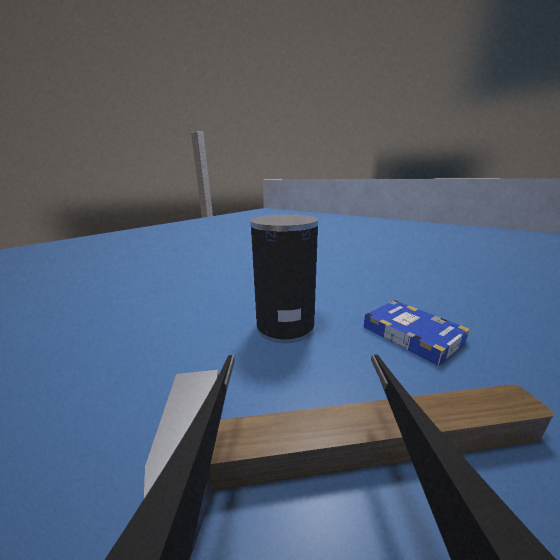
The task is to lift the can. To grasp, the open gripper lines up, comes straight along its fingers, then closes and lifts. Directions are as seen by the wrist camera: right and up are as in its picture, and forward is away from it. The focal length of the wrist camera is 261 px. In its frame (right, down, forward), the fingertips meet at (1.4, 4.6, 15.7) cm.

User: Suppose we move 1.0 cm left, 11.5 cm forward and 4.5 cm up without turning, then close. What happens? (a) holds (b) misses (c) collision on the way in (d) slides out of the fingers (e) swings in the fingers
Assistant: a

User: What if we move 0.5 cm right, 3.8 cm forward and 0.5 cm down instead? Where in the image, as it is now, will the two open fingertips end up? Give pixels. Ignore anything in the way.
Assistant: (249, 349) and (359, 348)

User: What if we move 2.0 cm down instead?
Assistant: (234, 390) and (371, 390)
